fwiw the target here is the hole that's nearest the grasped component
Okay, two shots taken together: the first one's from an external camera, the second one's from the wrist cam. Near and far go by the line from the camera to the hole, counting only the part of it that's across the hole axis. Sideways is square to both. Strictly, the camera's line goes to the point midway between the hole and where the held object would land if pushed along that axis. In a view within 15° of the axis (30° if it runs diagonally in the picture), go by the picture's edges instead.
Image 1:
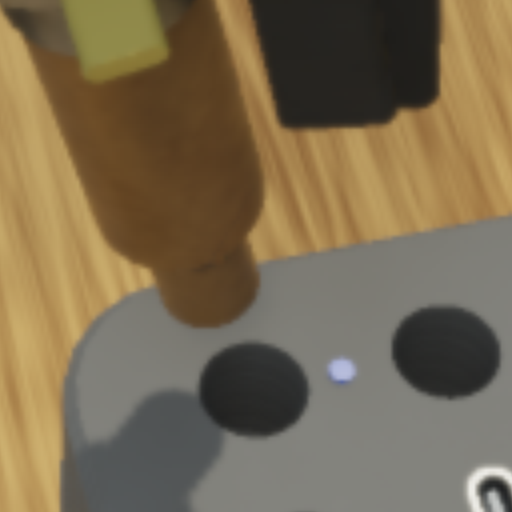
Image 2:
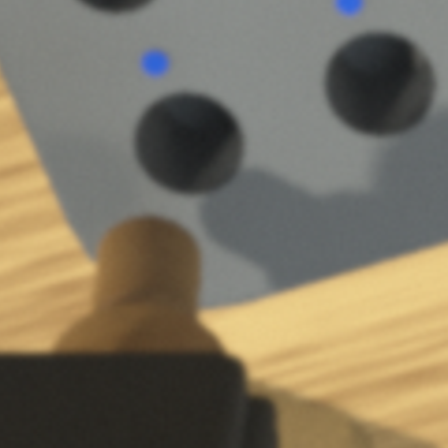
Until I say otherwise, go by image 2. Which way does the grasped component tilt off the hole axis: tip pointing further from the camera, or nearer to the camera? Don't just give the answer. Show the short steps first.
If it were straight, the grasped component would be seen about 26° from end-on
It's seen about 36° from end-on
Its tail end leans 36 - 26 = 10° further from the camera, so its tip points nearer to the camera
Answer: nearer
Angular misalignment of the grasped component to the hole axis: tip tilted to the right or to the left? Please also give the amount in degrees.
8° left
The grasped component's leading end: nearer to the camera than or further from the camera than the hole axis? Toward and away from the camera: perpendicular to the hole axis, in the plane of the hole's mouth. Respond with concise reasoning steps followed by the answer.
Image 2: tip at (149, 255), hole at (189, 144)
Image 1: tip at (210, 286), hole at (253, 389)
Let g be the gap along the axis, d the offset away from image 2's camera, and s the offset to the right in image 2
s ≈ -0.1 mm
In image 2 it looks 8.7 mm out along the axis: 0.38 g + 0.92 d = 8.7
In image 1 it looks 7.4 mm out along the axis: 0.51 g + 0.26 d - 0.82 s = 7.4
Solving: g = 12.1 mm, d = 4.5 mm
Answer: further
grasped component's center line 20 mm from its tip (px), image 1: (164, 151)
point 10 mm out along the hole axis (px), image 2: (172, 193)
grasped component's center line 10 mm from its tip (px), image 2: (143, 340)
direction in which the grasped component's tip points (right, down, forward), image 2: [-0.09, -0.56, 0.82]
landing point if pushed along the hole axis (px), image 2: (171, 193)
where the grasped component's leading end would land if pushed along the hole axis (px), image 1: (202, 367)
